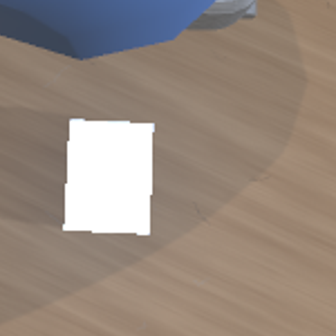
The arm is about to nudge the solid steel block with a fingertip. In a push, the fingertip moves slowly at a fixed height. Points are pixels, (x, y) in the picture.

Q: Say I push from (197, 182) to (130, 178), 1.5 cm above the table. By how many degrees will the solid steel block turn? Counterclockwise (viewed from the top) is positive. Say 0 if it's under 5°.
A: 0
